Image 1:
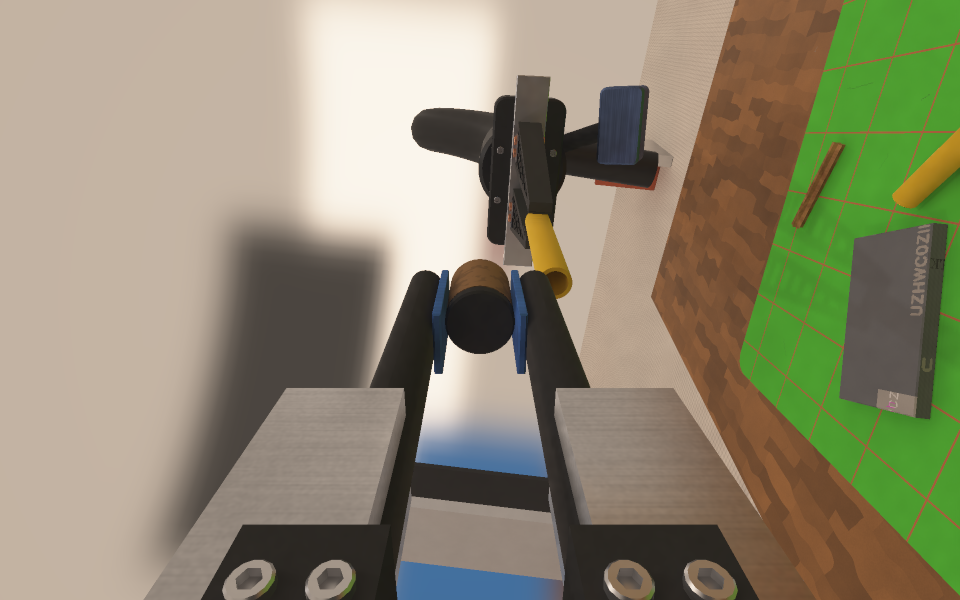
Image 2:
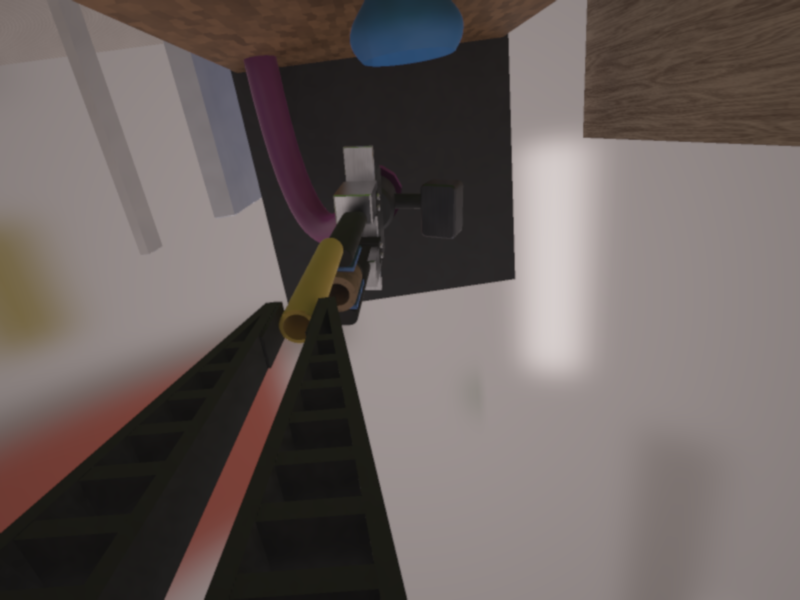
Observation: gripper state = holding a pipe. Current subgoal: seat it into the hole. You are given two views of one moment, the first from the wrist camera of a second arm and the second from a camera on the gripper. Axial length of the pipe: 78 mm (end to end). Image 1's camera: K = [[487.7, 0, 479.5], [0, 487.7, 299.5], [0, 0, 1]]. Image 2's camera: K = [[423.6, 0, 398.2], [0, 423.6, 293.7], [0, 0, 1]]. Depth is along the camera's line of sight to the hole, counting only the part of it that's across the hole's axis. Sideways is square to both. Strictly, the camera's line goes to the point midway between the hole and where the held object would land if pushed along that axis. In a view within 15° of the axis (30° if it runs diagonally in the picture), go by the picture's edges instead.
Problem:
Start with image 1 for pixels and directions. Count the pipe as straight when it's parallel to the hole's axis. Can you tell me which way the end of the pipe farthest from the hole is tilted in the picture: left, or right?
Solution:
Right
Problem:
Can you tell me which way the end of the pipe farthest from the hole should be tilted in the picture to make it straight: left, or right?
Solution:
Left
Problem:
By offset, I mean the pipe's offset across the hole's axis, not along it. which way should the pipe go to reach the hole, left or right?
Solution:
left
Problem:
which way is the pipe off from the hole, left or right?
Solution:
right
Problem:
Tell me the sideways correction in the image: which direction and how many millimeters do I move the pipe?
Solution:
Left, 25.1 mm
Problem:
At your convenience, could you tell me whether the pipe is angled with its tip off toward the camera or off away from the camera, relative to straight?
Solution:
Away
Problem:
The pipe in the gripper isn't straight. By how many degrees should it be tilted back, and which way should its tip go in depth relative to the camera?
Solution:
2°, tip toward the camera
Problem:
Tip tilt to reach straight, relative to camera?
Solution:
2° toward the camera.
